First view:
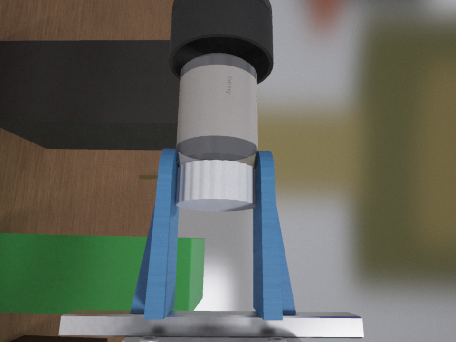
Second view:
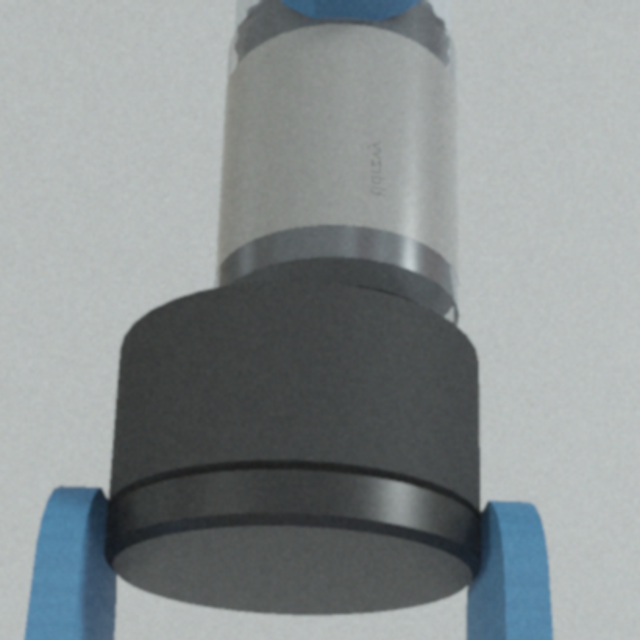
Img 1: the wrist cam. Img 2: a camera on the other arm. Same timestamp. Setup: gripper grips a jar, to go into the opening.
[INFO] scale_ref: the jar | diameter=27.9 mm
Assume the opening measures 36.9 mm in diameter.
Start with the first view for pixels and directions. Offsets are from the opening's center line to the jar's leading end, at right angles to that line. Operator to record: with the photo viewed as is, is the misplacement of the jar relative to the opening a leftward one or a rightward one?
Leftward
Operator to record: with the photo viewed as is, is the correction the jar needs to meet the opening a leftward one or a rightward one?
Rightward
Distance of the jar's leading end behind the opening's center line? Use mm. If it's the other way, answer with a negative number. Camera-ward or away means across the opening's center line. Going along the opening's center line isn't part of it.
-4.0
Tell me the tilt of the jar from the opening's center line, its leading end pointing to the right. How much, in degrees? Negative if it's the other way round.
0.0
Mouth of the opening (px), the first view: (221, 67)
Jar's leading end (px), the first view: (218, 72)
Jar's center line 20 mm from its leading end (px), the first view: (217, 122)
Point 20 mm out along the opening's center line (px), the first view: (220, 115)
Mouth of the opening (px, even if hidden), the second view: (299, 369)
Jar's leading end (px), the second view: (335, 336)
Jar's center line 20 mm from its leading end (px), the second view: (339, 181)
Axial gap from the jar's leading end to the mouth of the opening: 4.6 mm
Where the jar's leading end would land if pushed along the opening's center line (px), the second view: (334, 373)
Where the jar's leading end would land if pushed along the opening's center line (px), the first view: (219, 61)
